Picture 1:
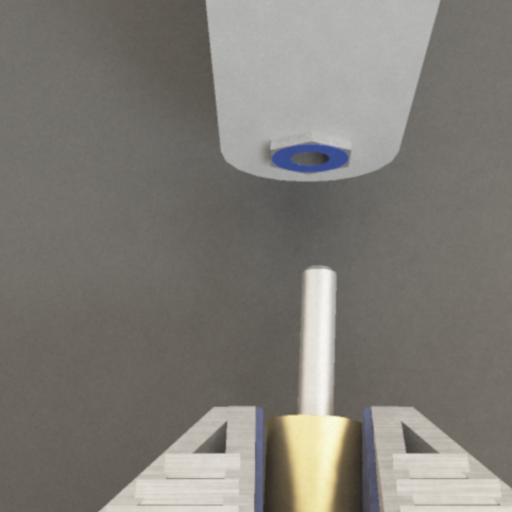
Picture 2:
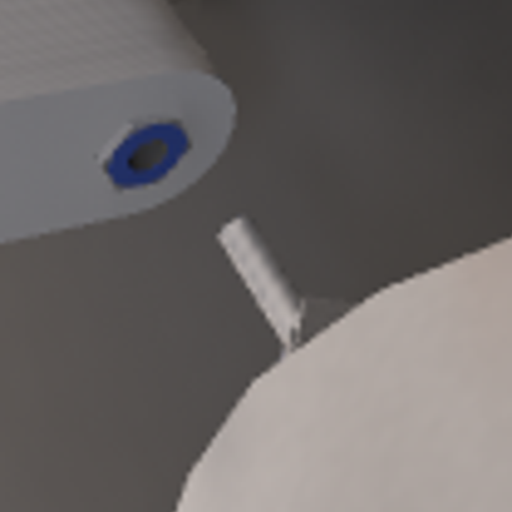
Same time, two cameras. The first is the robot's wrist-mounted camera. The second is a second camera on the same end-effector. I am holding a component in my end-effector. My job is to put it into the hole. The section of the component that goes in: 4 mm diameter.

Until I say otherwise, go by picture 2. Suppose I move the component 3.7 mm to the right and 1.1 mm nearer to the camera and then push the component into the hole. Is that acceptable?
Not yet. That move goes the wrong way. Tilt the component's rear end 2° nearer to the camera, pivoting on its tip. Move the component 3.7 mm to the left and 1.1 mm nearer to the camera. Then slide it straight in.
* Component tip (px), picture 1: [319, 268]
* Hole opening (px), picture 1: [310, 158]
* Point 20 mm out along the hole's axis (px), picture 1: [312, 323]
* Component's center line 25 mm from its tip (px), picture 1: [313, 487]
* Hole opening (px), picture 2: [147, 155]
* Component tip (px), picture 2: [234, 225]
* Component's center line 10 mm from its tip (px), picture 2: [280, 300]
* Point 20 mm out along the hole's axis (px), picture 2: [235, 294]
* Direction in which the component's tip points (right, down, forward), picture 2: [-0.48, -0.67, 0.58]
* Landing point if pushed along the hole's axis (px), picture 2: [179, 142]
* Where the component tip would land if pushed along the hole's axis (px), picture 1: [317, 169]
